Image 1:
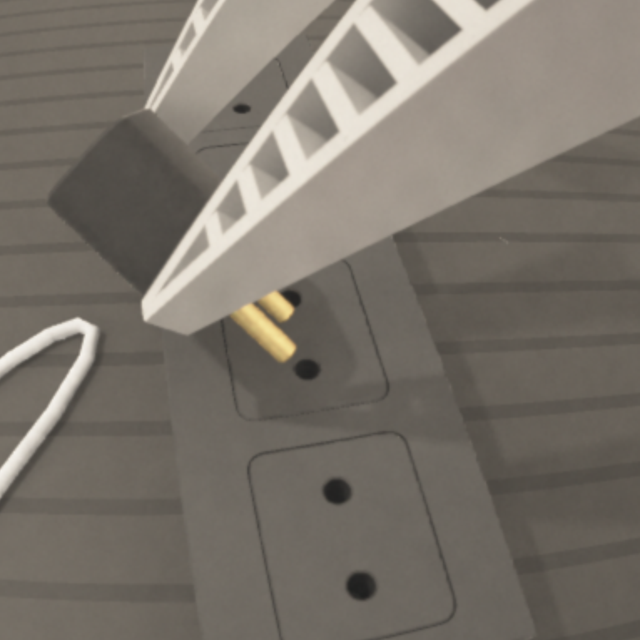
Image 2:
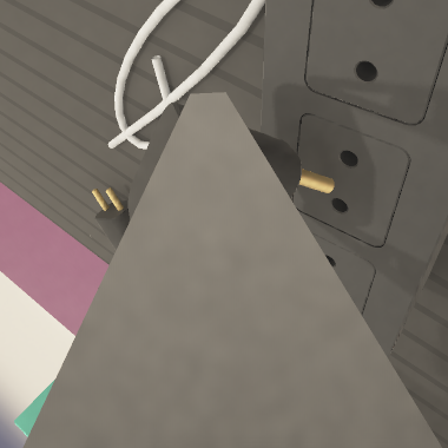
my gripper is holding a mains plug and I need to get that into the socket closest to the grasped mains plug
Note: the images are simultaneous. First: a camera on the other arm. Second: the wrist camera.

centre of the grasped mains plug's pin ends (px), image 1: (288, 334)
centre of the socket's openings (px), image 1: (297, 331)
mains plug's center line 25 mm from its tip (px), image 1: (197, 247)
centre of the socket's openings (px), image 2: (343, 183)
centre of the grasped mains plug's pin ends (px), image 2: (314, 213)
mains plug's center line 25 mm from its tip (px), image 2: (241, 191)
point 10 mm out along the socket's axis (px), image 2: (327, 204)
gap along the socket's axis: 9.3 mm
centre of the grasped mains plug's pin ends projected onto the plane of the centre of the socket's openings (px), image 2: (329, 194)
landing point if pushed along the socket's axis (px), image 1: (287, 359)
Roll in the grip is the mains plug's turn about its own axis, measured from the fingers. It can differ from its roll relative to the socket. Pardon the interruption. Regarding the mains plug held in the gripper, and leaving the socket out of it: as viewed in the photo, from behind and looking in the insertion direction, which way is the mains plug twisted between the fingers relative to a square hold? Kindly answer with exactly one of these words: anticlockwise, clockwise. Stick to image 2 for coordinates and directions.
anticlockwise
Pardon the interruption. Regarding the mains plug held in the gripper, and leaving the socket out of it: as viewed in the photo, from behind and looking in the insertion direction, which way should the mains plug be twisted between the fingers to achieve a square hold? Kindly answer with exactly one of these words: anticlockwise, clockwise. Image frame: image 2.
clockwise
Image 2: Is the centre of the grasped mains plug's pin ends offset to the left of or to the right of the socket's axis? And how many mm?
1.3 mm left
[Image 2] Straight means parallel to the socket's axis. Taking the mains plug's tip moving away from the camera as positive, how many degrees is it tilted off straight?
24°
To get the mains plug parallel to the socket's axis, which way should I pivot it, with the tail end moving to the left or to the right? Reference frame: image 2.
right
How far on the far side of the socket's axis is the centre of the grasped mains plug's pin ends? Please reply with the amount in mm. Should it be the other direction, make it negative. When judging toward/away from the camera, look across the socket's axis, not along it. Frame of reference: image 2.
7.5
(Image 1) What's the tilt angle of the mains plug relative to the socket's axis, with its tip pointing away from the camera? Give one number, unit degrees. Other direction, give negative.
-29
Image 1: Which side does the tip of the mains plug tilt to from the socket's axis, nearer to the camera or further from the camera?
nearer
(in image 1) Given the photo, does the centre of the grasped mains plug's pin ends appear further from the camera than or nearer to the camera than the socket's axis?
nearer
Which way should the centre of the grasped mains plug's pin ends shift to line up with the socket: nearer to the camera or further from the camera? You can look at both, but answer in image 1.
further
